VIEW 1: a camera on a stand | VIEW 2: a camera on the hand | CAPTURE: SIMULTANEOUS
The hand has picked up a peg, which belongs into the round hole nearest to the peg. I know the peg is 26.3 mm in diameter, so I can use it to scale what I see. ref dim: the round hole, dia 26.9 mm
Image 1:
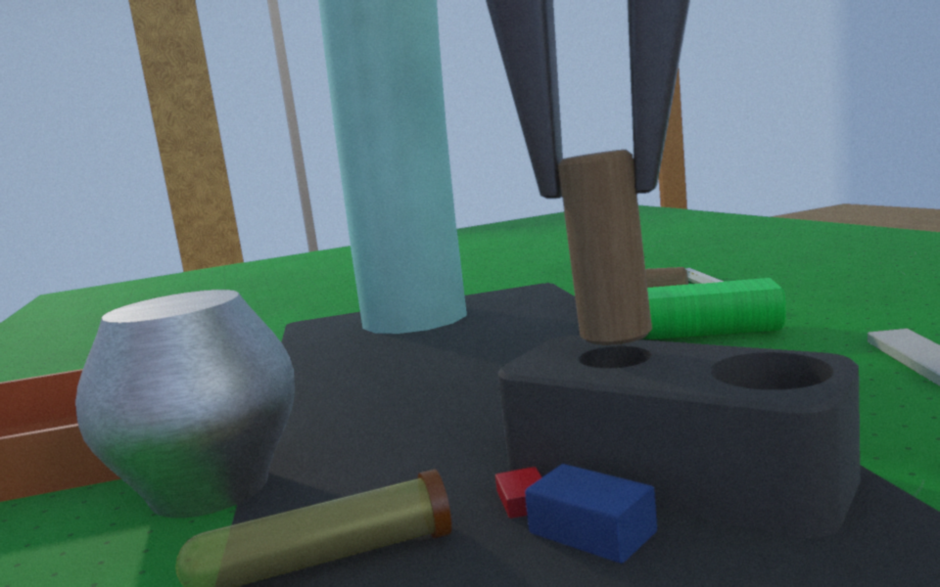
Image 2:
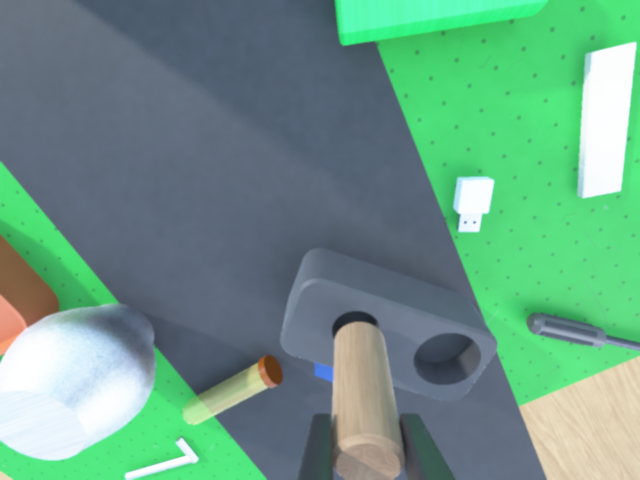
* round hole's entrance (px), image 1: [614, 356]
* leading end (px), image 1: [616, 336]
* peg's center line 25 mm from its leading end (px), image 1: [608, 270]
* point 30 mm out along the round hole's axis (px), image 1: [608, 278]
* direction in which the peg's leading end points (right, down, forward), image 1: [0.15, 0.97, 0.19]
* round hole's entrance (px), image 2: [355, 331]
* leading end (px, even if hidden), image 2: [359, 340]
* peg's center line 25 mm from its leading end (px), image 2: [361, 375]
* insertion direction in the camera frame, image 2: [0.03, -0.38, 0.92]
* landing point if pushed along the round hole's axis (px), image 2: [358, 330]
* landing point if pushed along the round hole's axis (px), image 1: [617, 356]

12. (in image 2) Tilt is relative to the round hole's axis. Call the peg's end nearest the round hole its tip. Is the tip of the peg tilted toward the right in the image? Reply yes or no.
yes

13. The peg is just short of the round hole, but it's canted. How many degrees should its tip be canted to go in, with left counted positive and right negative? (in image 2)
+2°

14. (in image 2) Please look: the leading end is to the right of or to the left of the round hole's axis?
right

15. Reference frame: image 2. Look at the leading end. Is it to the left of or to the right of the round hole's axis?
right
